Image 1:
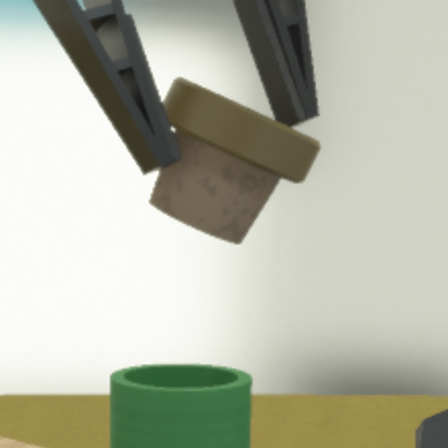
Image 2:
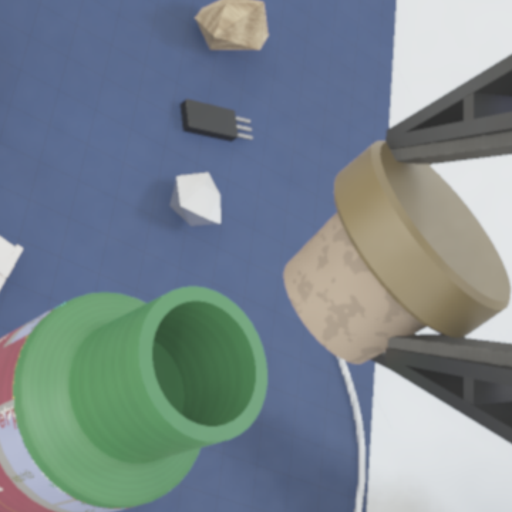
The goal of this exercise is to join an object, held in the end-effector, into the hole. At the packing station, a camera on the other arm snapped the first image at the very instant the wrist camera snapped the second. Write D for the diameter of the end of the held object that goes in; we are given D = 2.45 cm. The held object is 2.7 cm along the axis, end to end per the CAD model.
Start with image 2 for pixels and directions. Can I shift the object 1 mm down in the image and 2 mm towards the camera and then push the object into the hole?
No. Tilt the object's back end 14.7° down in the image and 18.2° towards the camera, pivoting on its leading end. Then make that move, and push it straight in.
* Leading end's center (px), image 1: [194, 222]
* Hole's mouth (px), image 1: [180, 376]
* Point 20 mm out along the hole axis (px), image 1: [183, 284]
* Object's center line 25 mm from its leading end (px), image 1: [246, 115]
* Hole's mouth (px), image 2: [206, 362]
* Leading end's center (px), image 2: [328, 310]
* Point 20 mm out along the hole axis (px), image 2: [270, 337]
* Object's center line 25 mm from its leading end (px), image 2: [438, 225]
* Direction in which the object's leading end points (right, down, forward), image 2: [-0.70, 0.58, 0.42]
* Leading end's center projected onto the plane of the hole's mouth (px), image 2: [213, 355]
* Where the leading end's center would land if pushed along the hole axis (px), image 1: [190, 377]
